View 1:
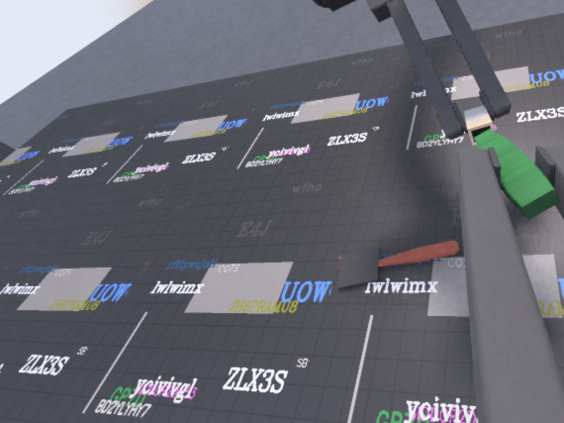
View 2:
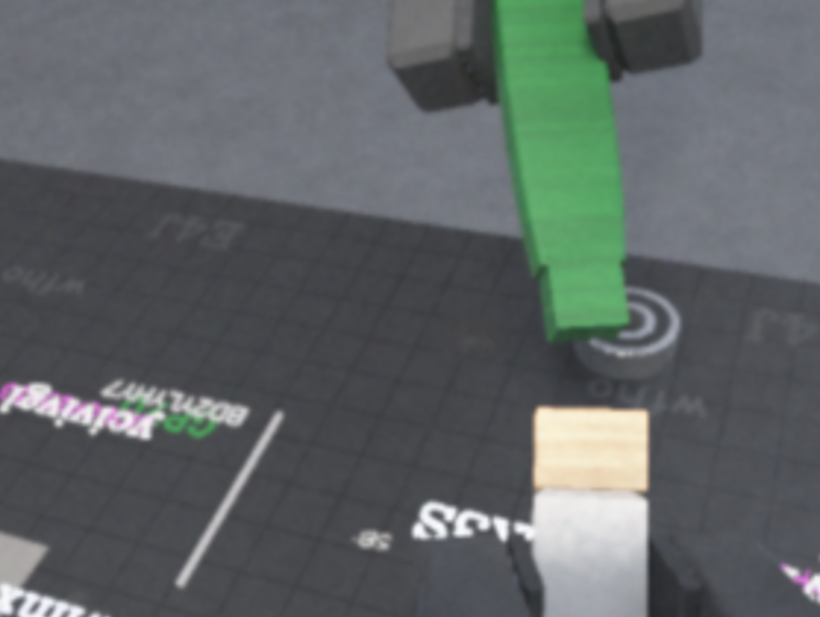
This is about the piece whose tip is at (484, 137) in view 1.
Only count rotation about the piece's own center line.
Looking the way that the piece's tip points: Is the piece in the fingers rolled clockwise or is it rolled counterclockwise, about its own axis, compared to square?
Counterclockwise
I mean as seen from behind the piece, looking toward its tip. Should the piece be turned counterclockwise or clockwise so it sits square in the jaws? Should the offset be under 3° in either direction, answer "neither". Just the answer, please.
Clockwise
